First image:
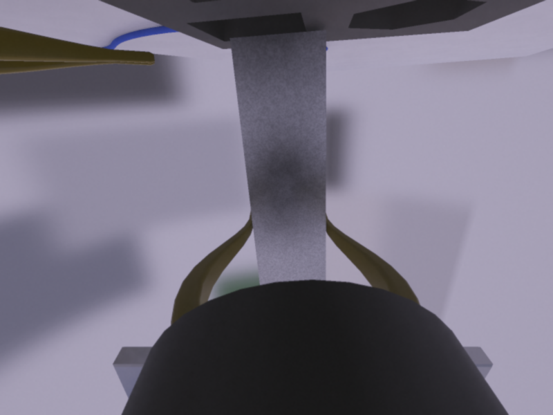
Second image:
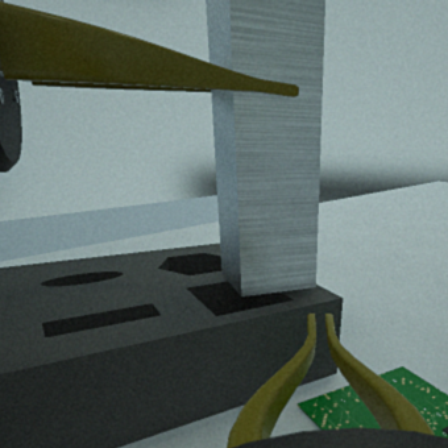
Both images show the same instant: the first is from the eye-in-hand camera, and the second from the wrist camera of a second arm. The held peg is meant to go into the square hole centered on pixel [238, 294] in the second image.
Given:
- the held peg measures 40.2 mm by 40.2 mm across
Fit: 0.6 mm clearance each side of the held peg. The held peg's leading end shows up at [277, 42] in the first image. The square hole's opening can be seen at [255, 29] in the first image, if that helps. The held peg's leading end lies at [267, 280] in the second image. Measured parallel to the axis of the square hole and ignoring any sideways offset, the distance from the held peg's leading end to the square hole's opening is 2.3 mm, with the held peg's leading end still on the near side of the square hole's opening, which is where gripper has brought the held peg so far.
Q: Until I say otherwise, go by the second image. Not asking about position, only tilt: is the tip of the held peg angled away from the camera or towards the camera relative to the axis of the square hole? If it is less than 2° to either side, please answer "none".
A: none
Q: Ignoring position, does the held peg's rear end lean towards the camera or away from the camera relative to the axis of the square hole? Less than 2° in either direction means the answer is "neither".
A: neither
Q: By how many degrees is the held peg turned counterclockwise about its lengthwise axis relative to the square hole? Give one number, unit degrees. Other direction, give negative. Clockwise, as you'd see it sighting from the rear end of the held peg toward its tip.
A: -9
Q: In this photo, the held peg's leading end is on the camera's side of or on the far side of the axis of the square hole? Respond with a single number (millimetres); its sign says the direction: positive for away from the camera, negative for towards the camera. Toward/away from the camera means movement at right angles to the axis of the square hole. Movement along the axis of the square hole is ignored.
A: +14.6
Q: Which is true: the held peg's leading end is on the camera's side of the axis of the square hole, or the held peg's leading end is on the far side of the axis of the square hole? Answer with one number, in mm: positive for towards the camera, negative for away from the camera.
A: -14.6
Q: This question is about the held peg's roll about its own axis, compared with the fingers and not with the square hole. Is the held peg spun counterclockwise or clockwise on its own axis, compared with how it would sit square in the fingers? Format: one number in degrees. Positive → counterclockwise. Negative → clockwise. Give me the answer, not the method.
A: 0
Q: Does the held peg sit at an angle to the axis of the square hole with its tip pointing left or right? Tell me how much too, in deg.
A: 1° right
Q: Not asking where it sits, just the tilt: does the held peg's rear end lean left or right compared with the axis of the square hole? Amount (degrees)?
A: 1° left
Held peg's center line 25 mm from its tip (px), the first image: [280, 98]
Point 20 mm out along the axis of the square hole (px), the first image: [258, 82]
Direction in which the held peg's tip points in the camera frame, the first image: [-0.07, -0.92, -0.40]
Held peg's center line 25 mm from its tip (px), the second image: [266, 234]
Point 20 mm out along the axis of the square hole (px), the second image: [237, 256]
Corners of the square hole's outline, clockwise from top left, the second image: [185, 288], [256, 276], [294, 300], [216, 316]
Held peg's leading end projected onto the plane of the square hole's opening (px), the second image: [267, 284]
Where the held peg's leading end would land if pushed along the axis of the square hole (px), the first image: [277, 37]
